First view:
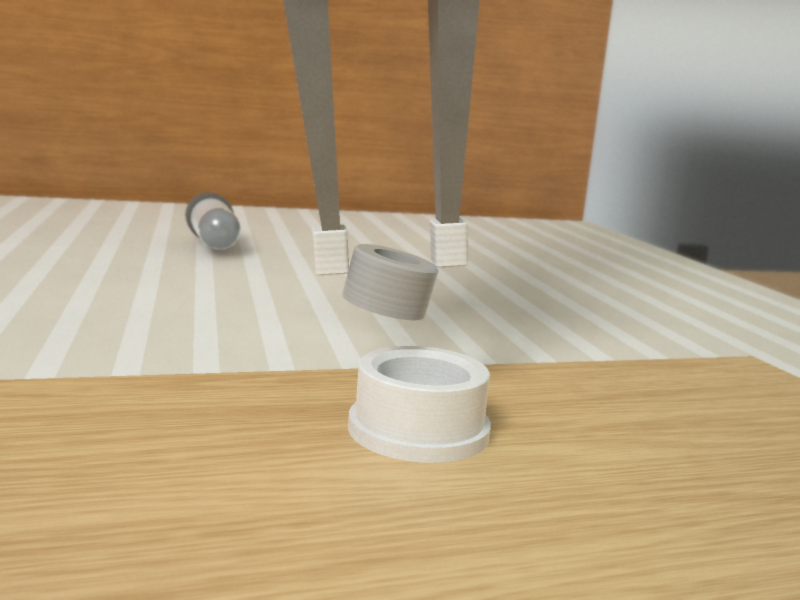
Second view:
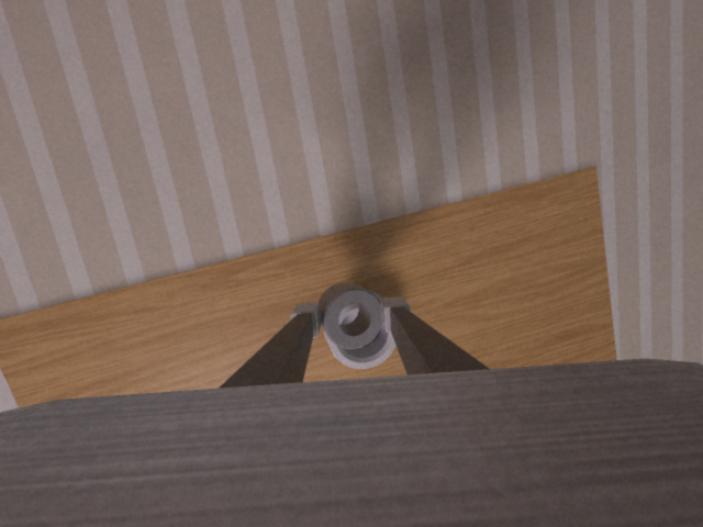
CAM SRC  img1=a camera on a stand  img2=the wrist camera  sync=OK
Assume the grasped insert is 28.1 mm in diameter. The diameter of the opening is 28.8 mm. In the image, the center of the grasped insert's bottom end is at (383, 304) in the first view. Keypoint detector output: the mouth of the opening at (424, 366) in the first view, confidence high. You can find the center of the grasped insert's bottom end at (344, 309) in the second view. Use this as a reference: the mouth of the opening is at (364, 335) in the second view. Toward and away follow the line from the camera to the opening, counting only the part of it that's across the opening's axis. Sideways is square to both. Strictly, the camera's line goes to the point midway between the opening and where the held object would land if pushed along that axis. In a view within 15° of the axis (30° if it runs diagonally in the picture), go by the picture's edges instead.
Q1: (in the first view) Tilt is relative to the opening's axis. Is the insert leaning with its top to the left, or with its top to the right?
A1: Top to the right

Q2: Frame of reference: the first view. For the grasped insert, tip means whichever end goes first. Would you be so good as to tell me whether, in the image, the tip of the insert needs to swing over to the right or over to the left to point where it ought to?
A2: It needs to swing 11° over to the right.

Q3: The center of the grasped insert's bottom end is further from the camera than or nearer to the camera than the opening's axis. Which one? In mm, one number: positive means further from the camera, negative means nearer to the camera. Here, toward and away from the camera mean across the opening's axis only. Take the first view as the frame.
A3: +18

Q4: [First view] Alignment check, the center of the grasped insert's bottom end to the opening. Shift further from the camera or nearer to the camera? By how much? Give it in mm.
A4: nearer, 18 mm

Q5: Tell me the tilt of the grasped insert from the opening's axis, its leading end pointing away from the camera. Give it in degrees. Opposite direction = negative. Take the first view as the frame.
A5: -2
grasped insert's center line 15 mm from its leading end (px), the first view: (395, 261)
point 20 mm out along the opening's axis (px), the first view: (430, 303)
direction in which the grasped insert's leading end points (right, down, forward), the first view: [-0.27, 0.94, 0.22]
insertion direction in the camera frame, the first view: [-0.08, 0.97, 0.25]
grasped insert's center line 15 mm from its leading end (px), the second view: (354, 318)
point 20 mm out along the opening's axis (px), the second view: (371, 350)
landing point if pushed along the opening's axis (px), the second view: (341, 302)
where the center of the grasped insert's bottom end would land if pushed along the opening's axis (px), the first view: (380, 344)

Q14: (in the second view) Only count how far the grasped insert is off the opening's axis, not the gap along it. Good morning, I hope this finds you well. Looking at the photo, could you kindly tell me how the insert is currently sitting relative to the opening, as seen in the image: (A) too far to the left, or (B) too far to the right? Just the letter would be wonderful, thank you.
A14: A

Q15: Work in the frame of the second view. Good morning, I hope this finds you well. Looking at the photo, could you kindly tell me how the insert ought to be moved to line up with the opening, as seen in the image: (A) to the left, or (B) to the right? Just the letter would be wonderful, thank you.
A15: B
